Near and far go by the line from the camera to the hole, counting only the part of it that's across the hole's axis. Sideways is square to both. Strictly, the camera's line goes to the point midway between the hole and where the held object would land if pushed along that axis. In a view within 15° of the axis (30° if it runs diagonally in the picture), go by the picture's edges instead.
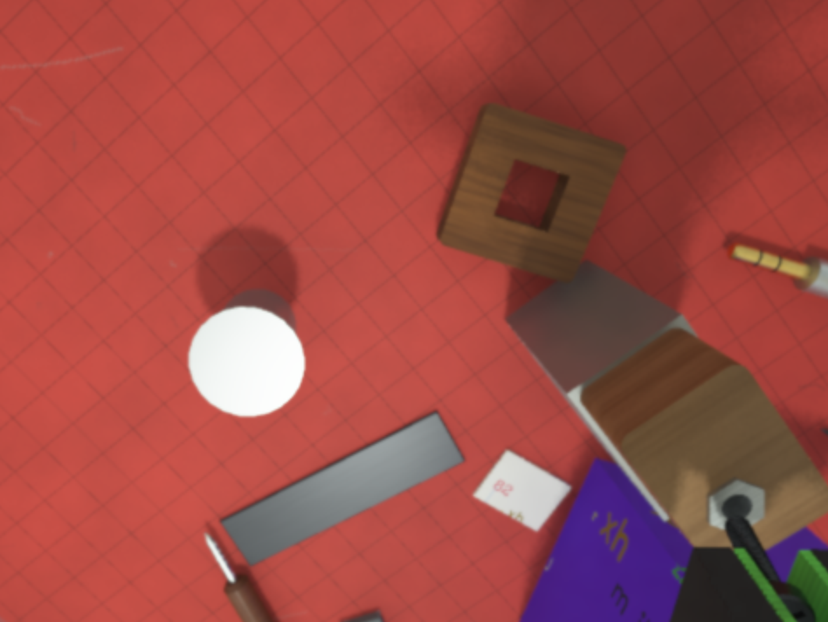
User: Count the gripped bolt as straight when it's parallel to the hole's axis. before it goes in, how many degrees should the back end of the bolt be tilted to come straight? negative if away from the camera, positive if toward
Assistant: -10°
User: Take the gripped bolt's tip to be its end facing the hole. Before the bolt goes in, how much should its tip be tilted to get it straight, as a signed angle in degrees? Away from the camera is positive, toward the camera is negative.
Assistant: -10°
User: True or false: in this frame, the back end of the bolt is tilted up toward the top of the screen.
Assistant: False
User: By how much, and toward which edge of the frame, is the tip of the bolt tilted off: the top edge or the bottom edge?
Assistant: 11° toward the top edge
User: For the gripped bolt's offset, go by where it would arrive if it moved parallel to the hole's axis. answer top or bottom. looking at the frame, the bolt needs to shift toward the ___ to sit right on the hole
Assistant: top
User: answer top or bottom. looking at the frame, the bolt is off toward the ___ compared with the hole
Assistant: bottom
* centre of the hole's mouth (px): (737, 507)
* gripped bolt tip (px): (737, 525)
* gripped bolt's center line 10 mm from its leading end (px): (748, 549)
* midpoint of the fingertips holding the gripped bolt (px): (754, 589)
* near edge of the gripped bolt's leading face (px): (728, 517)
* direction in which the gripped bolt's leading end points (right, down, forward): [0.26, -0.29, 0.92]
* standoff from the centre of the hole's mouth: 5 mm
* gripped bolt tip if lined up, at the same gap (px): (747, 517)
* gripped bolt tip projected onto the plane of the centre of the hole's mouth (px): (727, 515)
